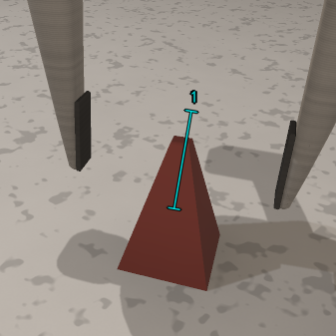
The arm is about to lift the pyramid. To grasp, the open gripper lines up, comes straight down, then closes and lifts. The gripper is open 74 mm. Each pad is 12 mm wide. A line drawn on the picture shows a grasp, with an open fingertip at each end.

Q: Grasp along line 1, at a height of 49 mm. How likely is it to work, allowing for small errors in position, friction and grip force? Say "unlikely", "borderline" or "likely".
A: likely
